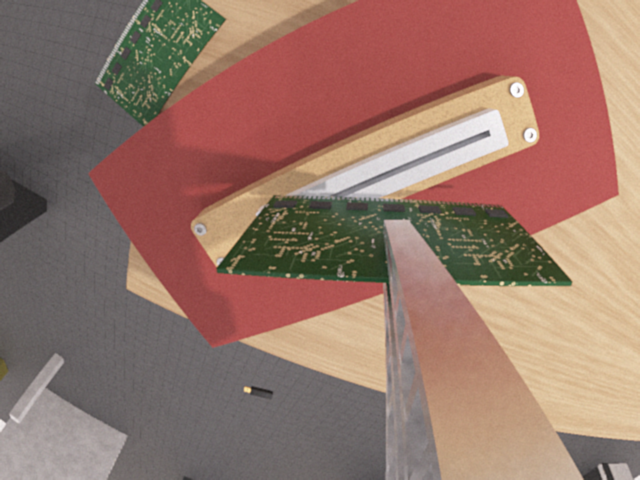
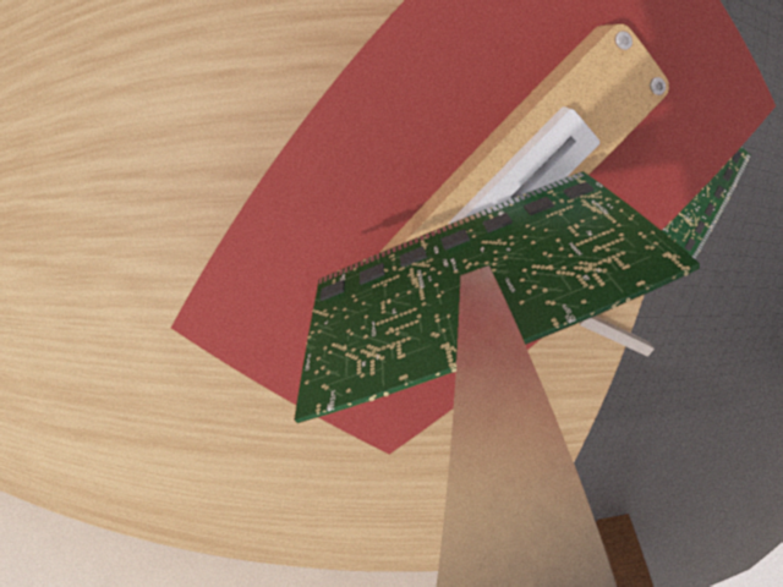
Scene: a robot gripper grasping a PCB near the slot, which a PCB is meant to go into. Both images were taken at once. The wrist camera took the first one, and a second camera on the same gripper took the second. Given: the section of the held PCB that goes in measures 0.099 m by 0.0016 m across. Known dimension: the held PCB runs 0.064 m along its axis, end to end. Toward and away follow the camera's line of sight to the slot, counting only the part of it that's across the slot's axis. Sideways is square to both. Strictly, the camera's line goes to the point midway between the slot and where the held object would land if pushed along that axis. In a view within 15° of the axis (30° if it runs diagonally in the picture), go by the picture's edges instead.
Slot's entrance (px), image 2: (470, 241)
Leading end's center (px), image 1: (390, 200)
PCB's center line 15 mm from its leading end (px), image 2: (459, 245)
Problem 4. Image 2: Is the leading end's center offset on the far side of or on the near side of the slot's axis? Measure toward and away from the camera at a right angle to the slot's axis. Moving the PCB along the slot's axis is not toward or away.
Near side
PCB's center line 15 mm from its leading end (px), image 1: (392, 212)
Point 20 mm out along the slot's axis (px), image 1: (385, 193)
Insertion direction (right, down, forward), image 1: [0.09, -0.46, 0.88]
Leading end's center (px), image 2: (450, 225)
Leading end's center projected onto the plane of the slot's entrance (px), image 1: (389, 198)
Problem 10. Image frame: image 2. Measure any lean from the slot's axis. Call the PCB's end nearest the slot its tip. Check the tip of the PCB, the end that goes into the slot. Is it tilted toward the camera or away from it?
Toward the camera
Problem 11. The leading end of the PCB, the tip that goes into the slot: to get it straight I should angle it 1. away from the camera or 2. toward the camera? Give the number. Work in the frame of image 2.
1
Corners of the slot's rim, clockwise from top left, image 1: (276, 219), (486, 130), (488, 137), (280, 224)
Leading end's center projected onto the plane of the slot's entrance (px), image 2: (450, 223)
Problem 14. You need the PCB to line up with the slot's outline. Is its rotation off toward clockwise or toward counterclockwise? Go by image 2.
It's off toward clockwise.
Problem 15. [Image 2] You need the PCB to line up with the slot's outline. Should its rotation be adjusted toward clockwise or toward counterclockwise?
It should be adjusted toward counterclockwise.
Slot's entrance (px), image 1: (380, 177)
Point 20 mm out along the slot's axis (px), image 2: (481, 268)
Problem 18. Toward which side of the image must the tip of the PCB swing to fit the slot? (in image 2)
Right
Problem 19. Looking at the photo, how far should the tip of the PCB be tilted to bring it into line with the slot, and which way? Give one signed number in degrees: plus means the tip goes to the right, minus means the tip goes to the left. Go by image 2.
2°
